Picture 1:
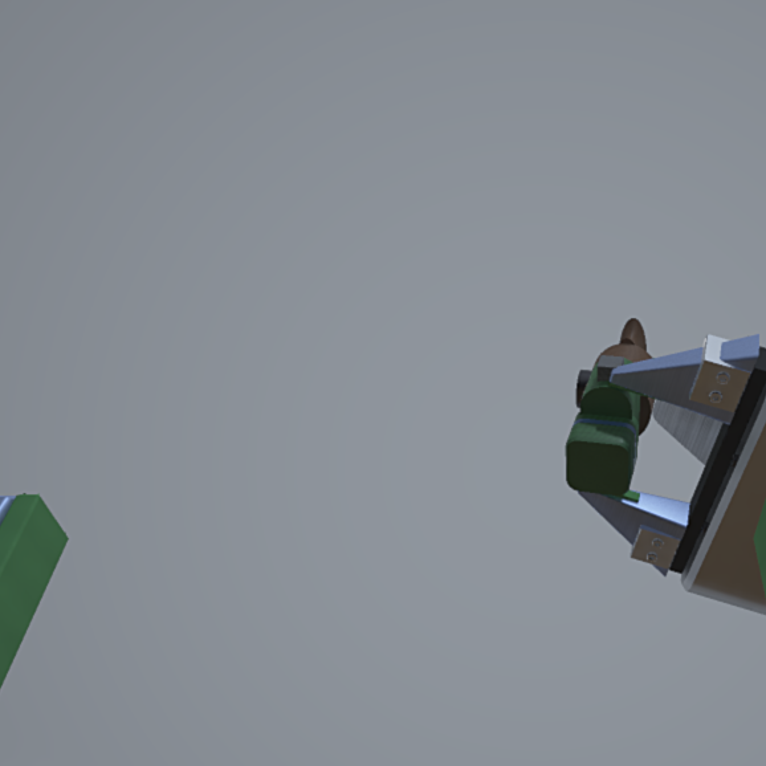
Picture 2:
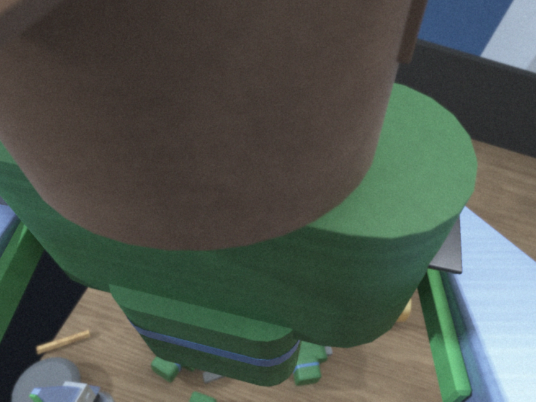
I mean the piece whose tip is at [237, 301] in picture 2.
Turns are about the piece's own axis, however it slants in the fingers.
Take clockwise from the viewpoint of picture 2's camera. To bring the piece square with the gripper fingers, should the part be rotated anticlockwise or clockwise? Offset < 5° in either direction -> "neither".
Anticlockwise
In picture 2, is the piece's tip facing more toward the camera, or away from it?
Away
